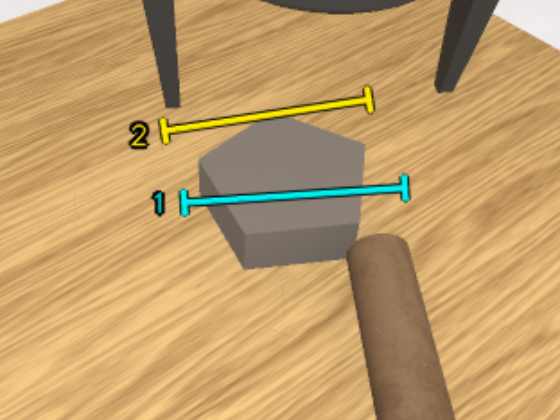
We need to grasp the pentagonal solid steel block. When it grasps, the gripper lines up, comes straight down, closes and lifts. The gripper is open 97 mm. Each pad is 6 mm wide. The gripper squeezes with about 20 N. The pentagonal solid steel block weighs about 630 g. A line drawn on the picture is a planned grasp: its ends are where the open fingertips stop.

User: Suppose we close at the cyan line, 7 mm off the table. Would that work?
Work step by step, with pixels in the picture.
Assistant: Open fingertips: (184, 202) and (404, 187)
Way in: clear.
The fingers overlap it by 16 mm from their tips.
Width at the pads: 68 mm
Once gripped, the pads press on it about 20° from head-on.
Weight: about 630 g
Center of mass: (286, 189), 1 mm horizontally from the middle of where it's gripped
The pads can hold that.
Answer: Yes.
